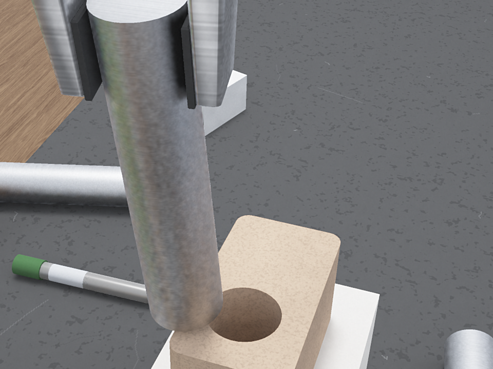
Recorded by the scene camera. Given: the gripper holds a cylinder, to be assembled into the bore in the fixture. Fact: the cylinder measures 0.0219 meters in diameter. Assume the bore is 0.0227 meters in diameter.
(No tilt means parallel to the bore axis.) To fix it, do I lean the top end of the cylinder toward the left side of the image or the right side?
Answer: Right side
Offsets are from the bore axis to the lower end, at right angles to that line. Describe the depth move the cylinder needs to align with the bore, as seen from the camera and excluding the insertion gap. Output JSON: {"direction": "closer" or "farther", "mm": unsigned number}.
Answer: {"direction": "closer", "mm": 2.1}
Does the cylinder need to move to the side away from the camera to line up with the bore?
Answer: No
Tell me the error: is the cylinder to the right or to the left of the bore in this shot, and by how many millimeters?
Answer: To the left, 17.0 millimeters
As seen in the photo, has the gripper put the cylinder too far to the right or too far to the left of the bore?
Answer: It has put it too far to the left.
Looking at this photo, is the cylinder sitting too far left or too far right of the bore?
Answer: It's sitting too far left.
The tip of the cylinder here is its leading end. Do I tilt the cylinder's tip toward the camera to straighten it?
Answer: Yes.
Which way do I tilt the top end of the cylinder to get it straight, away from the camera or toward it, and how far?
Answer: Away from the camera, 5 degrees
